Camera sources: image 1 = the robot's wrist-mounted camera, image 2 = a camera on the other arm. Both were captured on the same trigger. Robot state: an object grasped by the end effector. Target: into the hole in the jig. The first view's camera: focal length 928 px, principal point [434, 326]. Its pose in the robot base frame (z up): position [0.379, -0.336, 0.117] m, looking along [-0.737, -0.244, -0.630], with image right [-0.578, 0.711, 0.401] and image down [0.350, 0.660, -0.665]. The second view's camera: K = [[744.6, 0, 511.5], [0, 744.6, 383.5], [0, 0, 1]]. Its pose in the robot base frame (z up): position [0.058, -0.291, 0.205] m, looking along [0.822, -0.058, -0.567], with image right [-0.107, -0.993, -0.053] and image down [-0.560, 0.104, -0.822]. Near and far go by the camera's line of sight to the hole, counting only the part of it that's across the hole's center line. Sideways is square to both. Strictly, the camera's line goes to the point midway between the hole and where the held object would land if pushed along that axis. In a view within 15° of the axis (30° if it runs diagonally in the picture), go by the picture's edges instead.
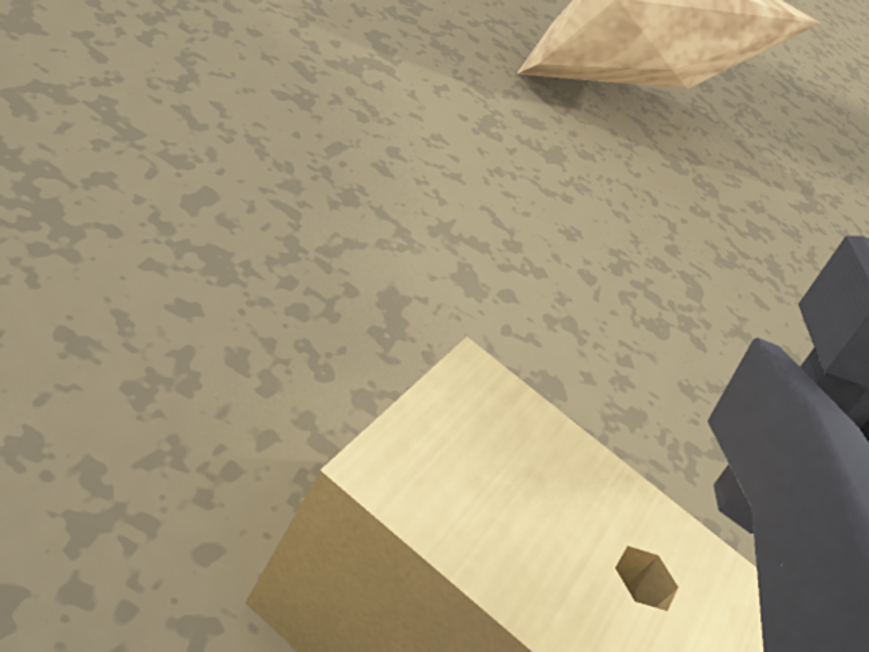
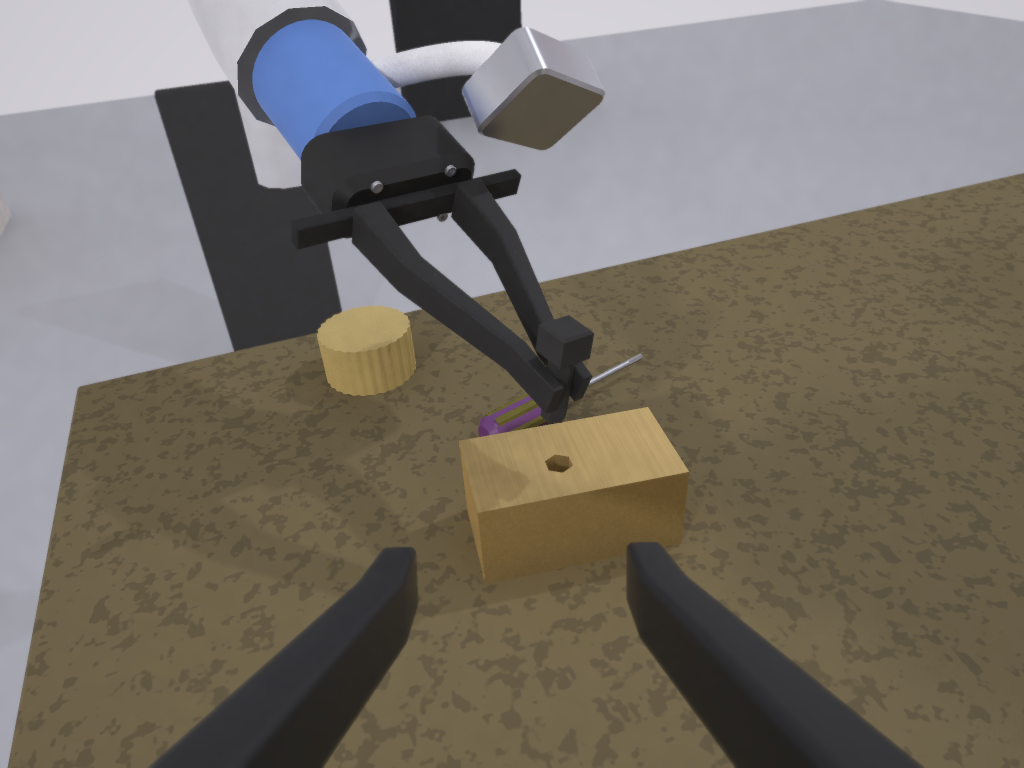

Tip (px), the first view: [744, 506]
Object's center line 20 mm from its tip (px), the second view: [560, 370]
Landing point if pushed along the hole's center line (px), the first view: [652, 588]
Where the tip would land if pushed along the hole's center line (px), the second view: [554, 462]
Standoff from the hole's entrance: 0.0221 m

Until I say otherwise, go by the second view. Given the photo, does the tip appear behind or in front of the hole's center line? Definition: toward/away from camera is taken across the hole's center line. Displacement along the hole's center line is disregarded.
Behind

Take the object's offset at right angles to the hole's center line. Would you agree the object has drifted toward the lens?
No
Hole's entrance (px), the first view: [647, 577]
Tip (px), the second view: [553, 415]
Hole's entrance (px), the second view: [558, 463]
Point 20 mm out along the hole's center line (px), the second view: [557, 421]

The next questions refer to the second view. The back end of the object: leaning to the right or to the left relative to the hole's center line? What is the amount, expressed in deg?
8 degrees right

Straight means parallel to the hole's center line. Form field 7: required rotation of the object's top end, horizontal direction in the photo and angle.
Left, 8°
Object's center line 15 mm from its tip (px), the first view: [806, 427]

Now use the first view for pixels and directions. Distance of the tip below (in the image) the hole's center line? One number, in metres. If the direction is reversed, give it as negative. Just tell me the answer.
0.0016

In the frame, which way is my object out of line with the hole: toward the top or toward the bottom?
bottom
